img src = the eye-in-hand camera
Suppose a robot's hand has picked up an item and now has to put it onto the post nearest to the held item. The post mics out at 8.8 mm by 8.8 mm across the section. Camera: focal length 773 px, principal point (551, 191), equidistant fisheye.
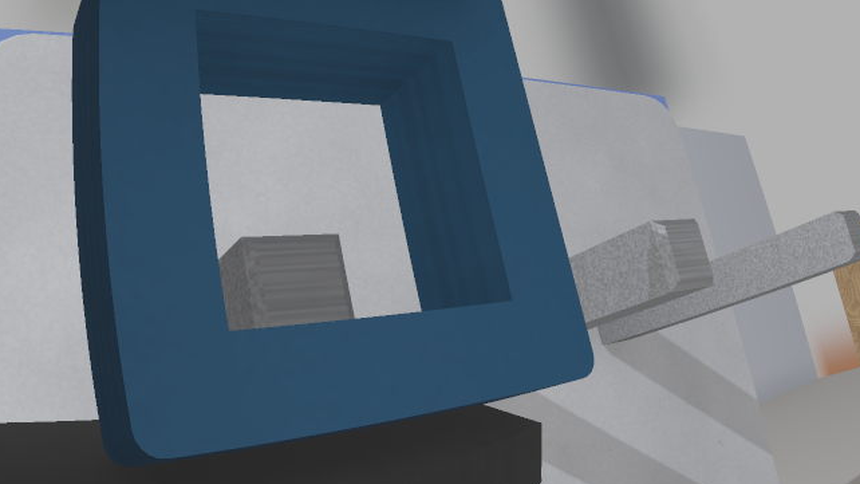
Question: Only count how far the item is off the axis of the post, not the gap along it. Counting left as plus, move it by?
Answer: -3.9 mm
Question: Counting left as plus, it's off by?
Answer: 3.9 mm
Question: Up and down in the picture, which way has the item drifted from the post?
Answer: Up
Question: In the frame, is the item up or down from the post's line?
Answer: It's up from the line in the frame.
